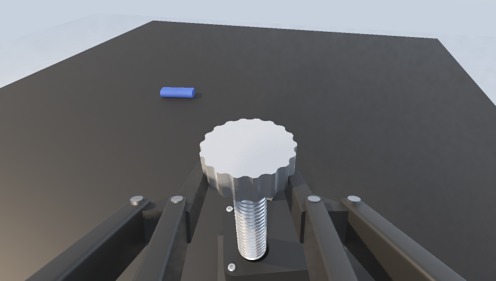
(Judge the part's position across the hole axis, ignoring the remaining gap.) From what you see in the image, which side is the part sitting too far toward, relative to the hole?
The left
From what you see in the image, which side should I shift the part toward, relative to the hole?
The right
